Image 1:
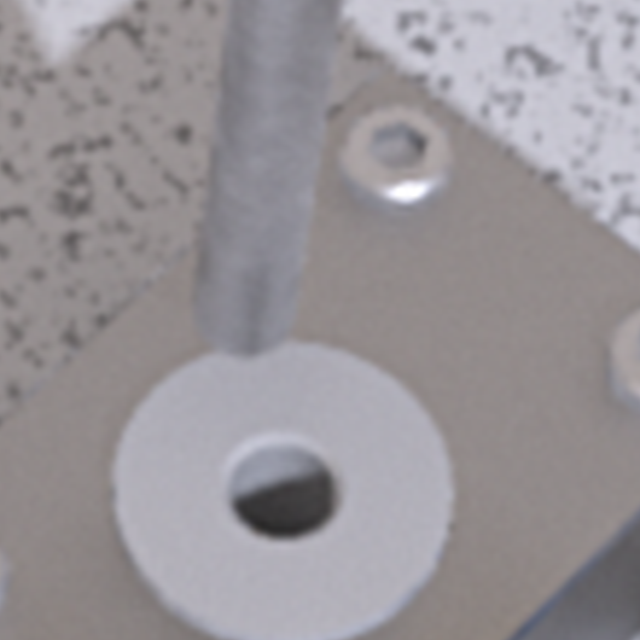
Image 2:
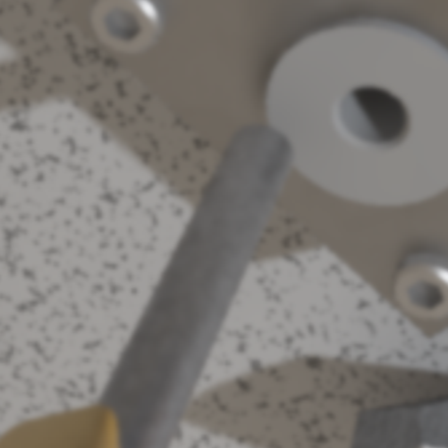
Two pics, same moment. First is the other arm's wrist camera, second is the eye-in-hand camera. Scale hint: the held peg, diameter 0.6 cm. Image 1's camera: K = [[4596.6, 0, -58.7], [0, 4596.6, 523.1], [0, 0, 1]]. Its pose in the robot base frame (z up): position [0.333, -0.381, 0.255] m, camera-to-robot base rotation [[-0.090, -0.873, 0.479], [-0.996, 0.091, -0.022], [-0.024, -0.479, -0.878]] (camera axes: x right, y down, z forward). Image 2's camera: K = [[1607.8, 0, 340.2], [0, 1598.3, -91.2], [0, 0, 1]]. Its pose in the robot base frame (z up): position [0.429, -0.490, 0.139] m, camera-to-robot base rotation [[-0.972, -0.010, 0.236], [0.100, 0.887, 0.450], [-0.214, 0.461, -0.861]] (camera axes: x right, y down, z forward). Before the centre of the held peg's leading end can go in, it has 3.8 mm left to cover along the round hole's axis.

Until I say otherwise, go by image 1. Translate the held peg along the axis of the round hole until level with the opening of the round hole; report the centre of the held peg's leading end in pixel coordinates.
[240, 349]

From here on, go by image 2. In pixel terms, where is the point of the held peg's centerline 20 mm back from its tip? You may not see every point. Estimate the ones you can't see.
[196, 289]

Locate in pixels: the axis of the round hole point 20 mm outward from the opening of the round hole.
[322, 260]

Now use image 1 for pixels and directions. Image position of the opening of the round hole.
[282, 486]

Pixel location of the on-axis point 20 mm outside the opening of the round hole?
[297, 307]

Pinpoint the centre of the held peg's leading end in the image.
[242, 316]

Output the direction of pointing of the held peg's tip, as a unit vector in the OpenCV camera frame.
[-0.01, 0.48, 0.88]

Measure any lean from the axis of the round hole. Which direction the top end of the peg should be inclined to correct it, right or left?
It should be inclined to the left.

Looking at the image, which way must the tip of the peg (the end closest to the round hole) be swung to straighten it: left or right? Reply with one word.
right

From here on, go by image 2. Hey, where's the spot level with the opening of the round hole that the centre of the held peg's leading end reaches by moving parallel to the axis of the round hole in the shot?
[273, 125]

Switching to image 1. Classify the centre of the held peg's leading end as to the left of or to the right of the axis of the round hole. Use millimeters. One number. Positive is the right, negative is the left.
-3.0

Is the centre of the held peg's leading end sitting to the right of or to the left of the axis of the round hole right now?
Left

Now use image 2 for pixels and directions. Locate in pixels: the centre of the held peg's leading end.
[262, 149]

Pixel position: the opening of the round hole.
[371, 118]

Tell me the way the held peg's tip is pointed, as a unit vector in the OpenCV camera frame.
[0.22, -0.43, 0.88]

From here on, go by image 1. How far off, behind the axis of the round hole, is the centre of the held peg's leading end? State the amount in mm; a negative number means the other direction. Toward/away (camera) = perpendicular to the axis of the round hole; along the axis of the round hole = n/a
9.0

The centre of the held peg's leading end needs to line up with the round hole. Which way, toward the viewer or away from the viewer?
Toward

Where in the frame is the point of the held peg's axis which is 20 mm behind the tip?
[268, 124]
